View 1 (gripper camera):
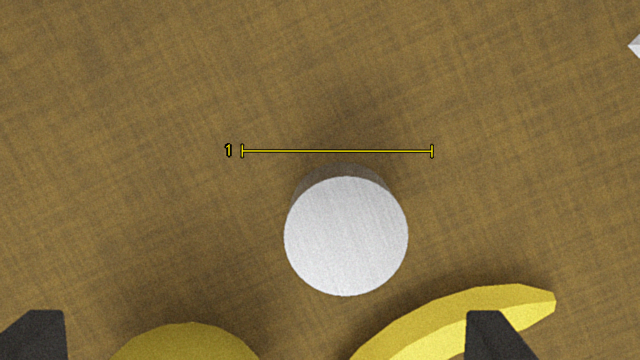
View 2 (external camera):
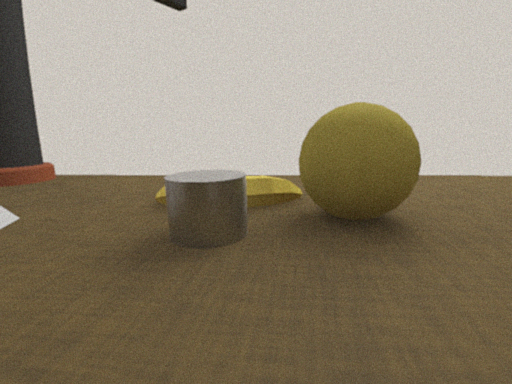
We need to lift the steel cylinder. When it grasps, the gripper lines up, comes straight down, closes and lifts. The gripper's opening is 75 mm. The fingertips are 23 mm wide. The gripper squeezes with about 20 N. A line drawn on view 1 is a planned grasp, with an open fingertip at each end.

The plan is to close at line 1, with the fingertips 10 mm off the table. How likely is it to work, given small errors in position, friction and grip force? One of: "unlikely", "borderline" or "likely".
unlikely
